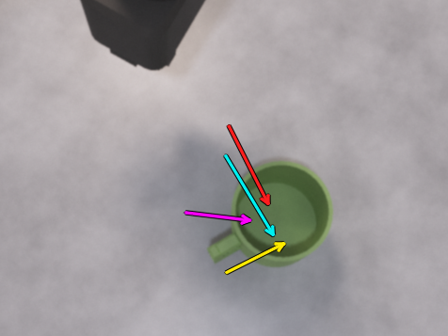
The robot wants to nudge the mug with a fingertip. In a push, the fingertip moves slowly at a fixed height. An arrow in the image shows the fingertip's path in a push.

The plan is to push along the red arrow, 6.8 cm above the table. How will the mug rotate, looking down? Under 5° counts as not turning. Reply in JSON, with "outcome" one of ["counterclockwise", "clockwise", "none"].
{"outcome": "none"}
